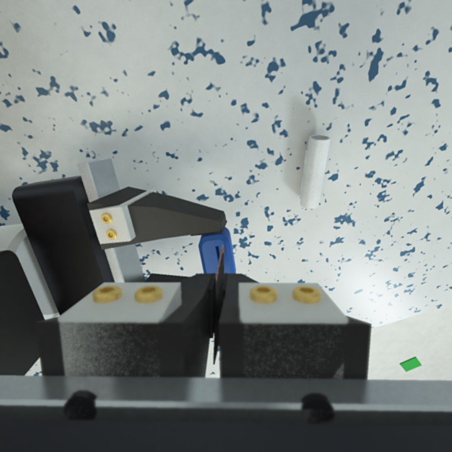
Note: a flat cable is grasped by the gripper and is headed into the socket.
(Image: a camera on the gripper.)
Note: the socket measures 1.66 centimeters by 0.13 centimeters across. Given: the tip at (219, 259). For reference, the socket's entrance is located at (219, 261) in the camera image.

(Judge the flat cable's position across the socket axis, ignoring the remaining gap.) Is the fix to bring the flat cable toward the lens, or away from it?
Away from the lens, 2 mm.
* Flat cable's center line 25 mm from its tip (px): (219, 286)
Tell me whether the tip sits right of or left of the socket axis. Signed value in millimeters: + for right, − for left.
0
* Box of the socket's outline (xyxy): [215, 246, 223, 276]
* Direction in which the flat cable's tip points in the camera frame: [-0.02, -0.31, 0.95]
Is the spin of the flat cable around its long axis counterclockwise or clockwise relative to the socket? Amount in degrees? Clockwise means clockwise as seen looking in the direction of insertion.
20 degrees clockwise
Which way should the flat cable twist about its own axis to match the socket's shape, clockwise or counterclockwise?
Counterclockwise
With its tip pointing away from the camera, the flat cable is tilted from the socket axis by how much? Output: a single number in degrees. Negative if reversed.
1
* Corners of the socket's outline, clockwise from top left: (215, 246), (218, 246), (223, 276), (220, 276)
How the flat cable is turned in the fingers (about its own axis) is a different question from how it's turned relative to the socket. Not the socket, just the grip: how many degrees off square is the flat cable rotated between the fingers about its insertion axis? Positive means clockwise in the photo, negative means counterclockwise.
12°
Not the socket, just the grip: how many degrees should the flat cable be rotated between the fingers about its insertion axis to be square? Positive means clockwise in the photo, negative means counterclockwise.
-12°
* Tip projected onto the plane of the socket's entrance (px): (220, 257)
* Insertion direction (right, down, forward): [0.03, -0.32, 0.95]
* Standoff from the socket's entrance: 3 mm
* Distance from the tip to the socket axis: 2 mm
